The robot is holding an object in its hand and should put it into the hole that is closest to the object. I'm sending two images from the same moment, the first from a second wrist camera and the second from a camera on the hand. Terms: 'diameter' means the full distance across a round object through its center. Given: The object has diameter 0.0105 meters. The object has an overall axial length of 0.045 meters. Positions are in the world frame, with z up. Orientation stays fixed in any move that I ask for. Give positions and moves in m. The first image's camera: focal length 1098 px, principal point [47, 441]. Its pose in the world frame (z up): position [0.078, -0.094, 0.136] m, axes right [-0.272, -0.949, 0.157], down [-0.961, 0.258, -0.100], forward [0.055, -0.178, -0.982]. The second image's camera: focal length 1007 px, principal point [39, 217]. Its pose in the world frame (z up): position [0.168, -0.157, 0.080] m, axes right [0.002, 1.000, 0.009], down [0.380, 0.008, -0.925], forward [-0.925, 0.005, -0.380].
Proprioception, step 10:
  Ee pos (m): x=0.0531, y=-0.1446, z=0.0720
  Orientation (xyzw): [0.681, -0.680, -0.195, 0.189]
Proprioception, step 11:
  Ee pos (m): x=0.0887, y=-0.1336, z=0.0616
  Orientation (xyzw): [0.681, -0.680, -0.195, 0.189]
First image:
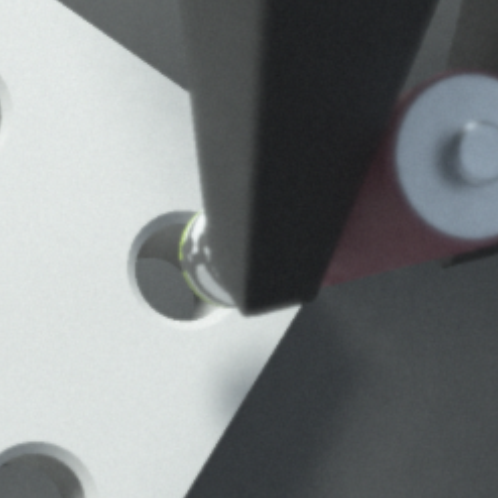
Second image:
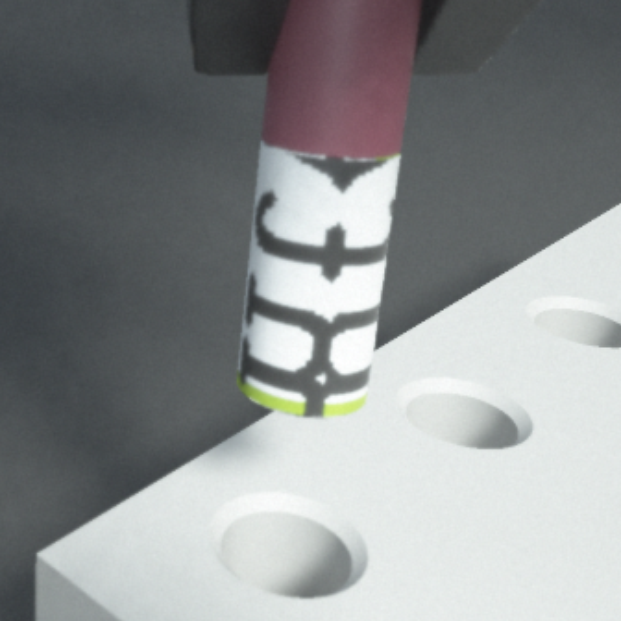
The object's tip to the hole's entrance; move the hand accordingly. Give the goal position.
x=0.0908, y=-0.1338, z=0.0480
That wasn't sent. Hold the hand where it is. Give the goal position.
x=0.0887, y=-0.1336, z=0.0616
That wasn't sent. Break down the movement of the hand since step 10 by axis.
x=0.0356, y=0.0110, z=-0.0104
